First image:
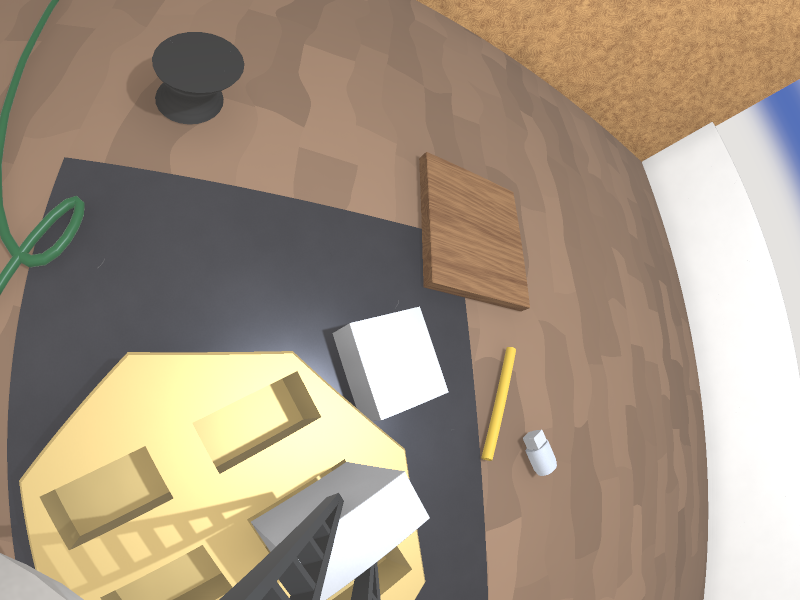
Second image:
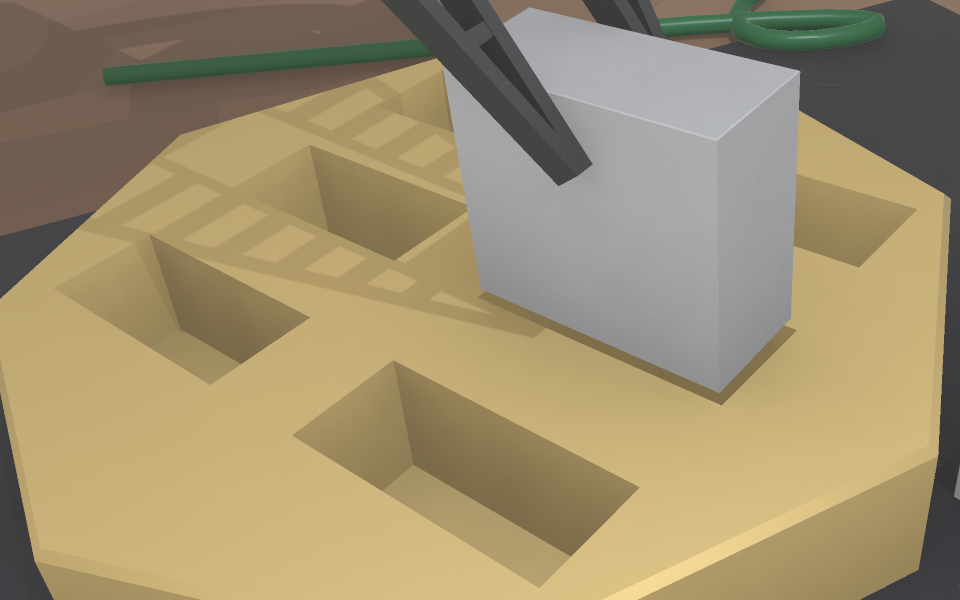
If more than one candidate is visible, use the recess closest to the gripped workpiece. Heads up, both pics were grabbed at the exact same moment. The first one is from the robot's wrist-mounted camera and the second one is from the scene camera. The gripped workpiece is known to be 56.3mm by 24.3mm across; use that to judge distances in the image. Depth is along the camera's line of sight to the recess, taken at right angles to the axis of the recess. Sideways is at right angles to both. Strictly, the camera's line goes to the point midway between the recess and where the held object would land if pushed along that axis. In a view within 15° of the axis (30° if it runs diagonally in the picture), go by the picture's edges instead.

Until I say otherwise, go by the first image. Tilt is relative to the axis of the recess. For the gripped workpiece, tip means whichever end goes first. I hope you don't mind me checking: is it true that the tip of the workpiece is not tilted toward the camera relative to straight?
No

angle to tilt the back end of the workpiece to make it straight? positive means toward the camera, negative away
+2°
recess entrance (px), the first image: (310, 510)
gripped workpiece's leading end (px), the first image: (312, 511)
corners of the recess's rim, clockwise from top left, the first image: (246, 519), (344, 458), (368, 500), (276, 563)
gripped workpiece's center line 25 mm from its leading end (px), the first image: (334, 523)
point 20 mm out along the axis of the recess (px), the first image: (326, 517)
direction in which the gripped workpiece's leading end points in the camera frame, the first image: [-0.55, 0.26, 0.79]
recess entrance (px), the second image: (630, 313)
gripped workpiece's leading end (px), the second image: (628, 303)
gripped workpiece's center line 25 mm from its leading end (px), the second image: (621, 196)
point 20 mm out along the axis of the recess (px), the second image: (626, 227)
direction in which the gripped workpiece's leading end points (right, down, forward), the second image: [0.14, 0.78, 0.61]
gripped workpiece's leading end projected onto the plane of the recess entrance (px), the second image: (629, 313)
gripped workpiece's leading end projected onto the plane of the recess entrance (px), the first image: (310, 511)
